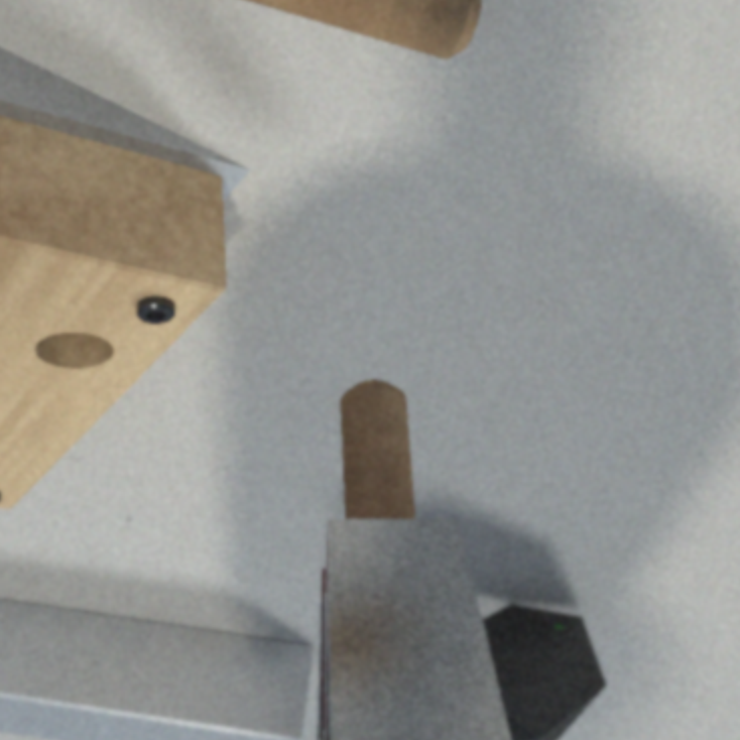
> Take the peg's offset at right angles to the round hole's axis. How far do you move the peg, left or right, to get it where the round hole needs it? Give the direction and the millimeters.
32.0 mm left

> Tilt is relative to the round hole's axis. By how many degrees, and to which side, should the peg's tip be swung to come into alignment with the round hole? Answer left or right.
2.7 degrees, left

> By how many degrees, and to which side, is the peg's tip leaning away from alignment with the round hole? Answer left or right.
2.7 degrees, right

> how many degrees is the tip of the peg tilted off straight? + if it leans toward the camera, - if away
-5.9°

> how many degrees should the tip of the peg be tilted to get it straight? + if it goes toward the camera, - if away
+5.9°

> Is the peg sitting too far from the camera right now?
No

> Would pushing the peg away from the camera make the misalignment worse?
No

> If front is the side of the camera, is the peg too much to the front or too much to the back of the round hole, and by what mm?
Too much to the front, 3.0 mm.
